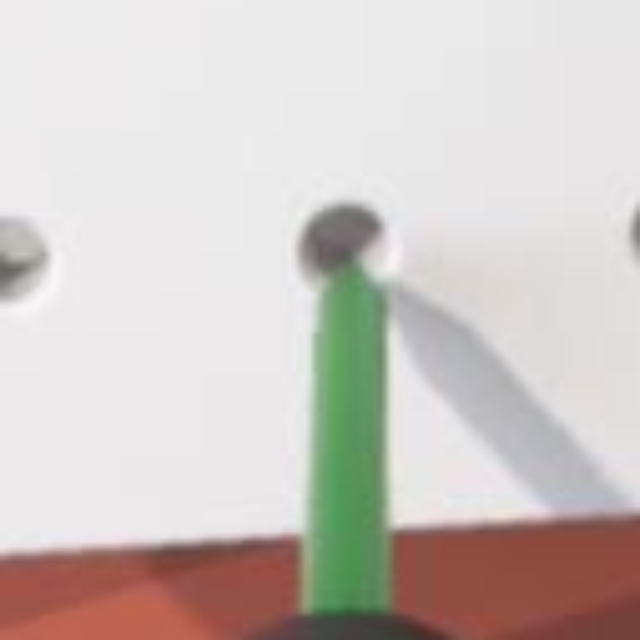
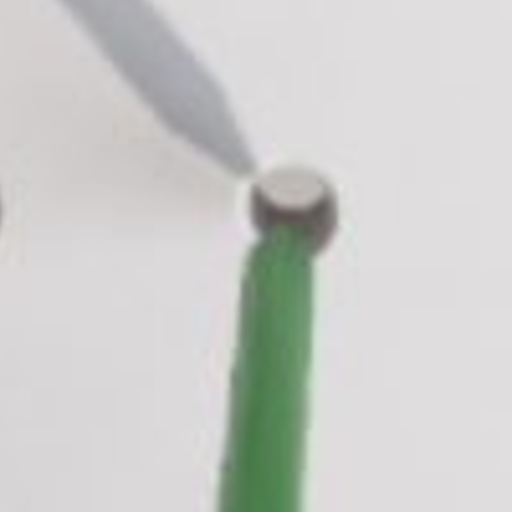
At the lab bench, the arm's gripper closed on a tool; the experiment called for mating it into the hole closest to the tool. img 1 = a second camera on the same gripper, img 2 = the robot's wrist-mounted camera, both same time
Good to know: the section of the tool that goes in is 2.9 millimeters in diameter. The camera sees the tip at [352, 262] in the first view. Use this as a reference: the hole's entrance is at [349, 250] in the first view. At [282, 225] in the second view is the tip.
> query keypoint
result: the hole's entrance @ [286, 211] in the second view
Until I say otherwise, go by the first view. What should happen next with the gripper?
It's lined up and straight, so slide it straight in.

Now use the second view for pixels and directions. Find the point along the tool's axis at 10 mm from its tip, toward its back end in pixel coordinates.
[274, 333]

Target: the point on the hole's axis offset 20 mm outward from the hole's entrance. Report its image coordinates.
[250, 445]

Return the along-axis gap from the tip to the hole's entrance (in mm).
1.3 mm

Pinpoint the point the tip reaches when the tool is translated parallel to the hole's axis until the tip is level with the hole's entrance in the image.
[284, 212]

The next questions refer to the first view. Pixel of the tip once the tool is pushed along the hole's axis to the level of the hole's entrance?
[351, 249]
